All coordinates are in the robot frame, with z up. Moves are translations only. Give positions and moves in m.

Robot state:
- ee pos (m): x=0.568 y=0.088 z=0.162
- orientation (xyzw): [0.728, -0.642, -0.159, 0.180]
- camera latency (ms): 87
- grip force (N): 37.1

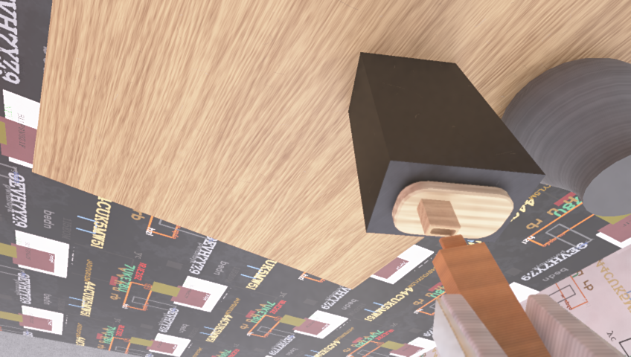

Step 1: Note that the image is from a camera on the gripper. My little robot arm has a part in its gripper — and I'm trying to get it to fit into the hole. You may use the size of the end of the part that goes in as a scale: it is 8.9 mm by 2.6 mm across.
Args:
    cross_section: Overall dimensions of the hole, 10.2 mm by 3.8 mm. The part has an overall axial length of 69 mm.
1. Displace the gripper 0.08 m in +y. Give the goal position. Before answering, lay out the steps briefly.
Now at x=0.568 y=0.088 z=0.162
Move by x=0.000 y=0.080 z=0.000
x: 0.568 + 0.000 = 0.568
y: 0.088 + 0.080 = 0.168
z: 0.162 + 0.000 = 0.162
So: x=0.568 y=0.168 z=0.162
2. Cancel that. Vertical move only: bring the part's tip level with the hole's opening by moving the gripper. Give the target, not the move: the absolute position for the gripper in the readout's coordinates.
x=0.568 y=0.088 z=0.156
